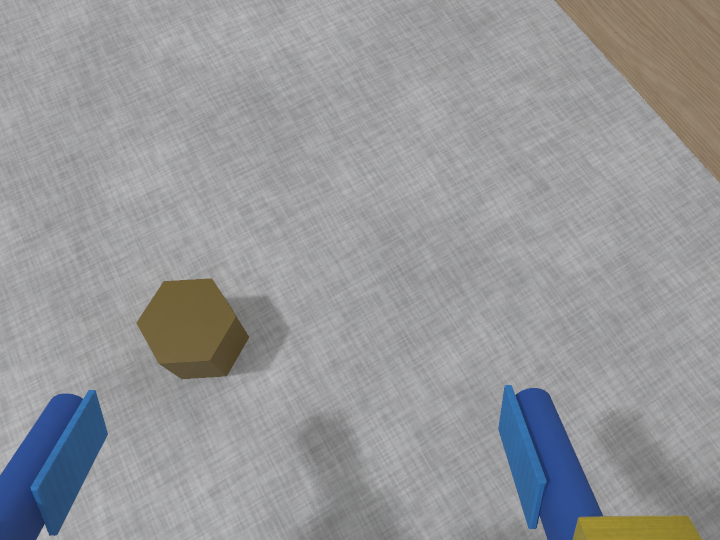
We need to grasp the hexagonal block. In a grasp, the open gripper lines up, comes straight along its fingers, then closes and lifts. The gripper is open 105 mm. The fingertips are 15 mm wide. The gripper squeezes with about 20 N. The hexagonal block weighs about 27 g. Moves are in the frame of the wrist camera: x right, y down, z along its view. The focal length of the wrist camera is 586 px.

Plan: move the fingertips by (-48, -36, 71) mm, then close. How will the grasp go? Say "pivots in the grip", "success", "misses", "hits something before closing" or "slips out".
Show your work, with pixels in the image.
Open fingertips: (58, 272) and (331, 269)
Their height above the table: 42 mm
Way in: clear.
Between the pads: nothing. They close 6 mm to the side of it.
Answer: misses

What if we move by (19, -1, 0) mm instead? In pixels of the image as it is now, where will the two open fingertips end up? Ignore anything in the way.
(175, 408) and (573, 403)

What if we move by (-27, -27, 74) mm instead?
(118, 297) and (387, 294)
